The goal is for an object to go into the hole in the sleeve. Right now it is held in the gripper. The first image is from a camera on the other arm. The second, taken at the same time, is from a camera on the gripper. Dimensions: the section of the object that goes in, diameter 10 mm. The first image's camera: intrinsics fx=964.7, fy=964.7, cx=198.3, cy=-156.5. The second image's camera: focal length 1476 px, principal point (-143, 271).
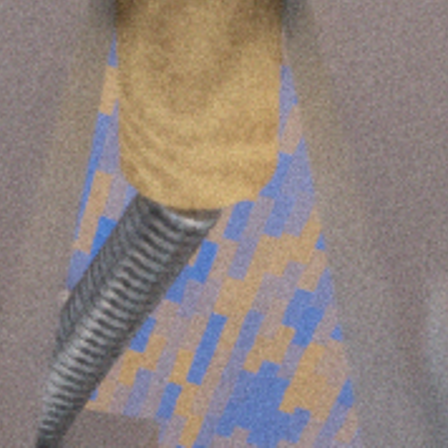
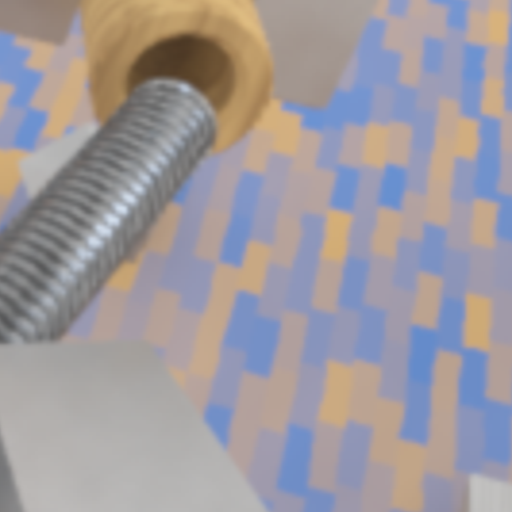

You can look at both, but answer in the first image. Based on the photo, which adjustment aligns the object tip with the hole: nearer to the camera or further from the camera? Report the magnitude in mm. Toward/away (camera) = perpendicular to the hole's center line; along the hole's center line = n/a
Nearer, 1.2 mm

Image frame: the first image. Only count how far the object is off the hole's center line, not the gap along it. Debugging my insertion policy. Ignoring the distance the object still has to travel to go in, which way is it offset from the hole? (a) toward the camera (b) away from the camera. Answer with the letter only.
b
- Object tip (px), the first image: (188, 189)
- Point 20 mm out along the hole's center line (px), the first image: (198, 297)
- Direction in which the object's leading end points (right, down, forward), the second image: [0.53, -0.51, 0.68]

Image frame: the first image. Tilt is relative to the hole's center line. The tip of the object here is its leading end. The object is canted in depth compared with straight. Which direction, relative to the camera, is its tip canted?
Toward the camera
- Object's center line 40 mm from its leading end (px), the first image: (53, 386)
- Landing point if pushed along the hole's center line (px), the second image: (166, 95)
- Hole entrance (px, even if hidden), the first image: (198, 159)
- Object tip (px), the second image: (171, 121)
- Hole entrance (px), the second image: (181, 88)
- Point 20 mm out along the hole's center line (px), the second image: (206, 198)

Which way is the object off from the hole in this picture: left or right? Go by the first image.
left

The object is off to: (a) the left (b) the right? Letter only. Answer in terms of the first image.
a
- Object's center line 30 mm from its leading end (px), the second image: (36, 278)
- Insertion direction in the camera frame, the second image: [0.06, -0.60, 0.80]
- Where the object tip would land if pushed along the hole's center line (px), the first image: (188, 152)

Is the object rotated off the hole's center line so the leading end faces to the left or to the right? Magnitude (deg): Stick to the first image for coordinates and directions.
Right, 27°

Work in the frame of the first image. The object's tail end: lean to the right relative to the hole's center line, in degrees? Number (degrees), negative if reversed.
-27

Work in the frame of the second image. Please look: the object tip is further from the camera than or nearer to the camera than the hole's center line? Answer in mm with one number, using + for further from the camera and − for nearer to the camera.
+0.4
